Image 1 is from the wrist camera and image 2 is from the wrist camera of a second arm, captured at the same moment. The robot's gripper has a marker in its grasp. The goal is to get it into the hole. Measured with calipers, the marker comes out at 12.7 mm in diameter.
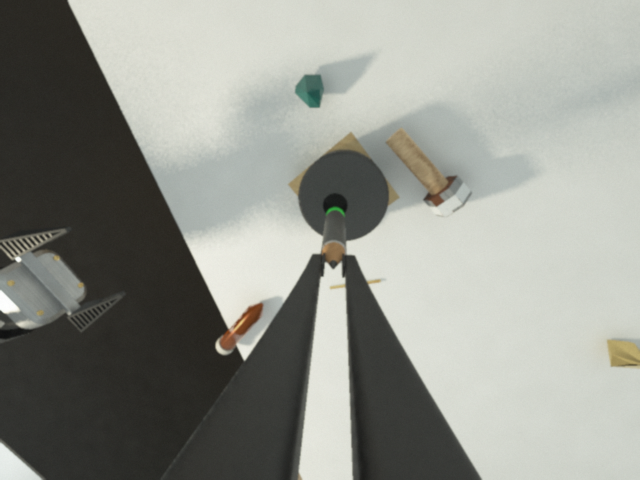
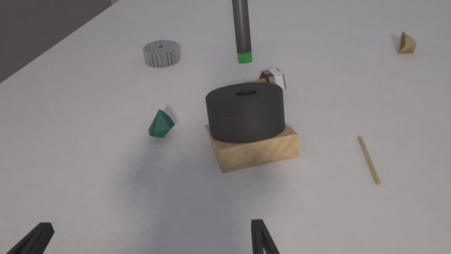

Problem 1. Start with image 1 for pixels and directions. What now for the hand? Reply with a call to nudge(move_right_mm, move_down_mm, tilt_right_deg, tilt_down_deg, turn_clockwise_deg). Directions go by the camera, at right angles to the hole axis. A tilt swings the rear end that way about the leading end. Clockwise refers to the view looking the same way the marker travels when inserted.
nudge(-0.8, -1.7, -1, 0, 0)
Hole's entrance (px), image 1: x=335, y=205
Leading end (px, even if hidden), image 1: x=335, y=216
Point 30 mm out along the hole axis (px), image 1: x=333, y=215
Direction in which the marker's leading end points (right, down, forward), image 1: [0.06, -0.32, 0.95]
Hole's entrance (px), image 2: x=246, y=92
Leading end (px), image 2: x=245, y=62
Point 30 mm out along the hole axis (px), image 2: x=242, y=58
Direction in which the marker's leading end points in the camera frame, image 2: [0.11, 0.95, 0.31]
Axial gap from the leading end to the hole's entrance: 26.2 mm
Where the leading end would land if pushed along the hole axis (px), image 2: x=248, y=92
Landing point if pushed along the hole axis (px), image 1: x=336, y=207
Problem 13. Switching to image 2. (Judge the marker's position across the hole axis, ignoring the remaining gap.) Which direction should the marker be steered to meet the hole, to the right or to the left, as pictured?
It should be steered to the left.
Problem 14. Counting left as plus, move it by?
1.9 mm
